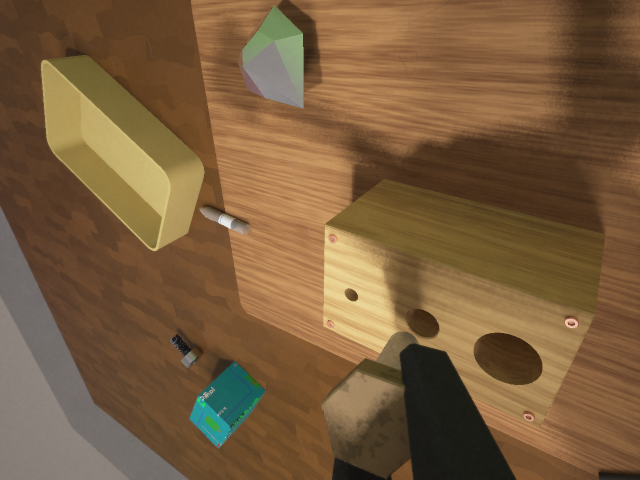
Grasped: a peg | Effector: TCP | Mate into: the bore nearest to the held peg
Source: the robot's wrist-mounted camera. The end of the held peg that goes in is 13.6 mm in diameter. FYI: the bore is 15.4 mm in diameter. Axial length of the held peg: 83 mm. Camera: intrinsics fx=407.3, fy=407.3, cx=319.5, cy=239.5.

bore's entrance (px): [421, 324]
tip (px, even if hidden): [403, 346]
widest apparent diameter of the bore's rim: 36 px
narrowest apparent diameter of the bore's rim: 25 px
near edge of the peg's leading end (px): [409, 336]
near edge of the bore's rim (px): [428, 313]
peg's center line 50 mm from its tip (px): [388, 382]
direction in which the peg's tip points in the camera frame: [0.29, 0.02, 0.96]

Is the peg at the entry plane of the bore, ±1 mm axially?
no
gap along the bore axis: 12.4 mm
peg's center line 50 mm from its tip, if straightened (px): [345, 435]
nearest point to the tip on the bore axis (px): [410, 341]
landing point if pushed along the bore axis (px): [414, 329]

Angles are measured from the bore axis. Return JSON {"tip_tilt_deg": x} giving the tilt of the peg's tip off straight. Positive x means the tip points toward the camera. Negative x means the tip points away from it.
{"tip_tilt_deg": -34}

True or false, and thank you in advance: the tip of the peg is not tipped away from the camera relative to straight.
False

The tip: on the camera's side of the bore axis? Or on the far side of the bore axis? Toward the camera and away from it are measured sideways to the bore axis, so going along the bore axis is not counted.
far side

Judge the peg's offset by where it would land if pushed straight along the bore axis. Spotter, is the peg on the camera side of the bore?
No

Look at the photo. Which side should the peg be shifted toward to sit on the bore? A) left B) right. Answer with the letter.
B

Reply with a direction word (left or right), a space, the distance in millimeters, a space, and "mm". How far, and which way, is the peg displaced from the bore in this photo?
left 1.4 mm

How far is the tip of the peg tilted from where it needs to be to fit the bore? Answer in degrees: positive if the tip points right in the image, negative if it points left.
-3°

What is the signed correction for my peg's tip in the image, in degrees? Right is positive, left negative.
3°
